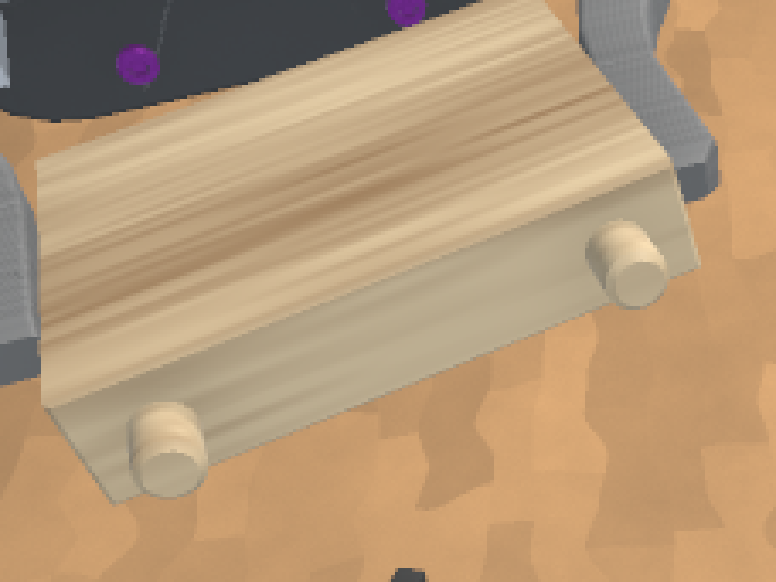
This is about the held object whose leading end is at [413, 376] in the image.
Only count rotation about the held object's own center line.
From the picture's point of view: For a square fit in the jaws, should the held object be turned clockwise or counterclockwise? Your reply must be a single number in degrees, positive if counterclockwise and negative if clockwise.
-7
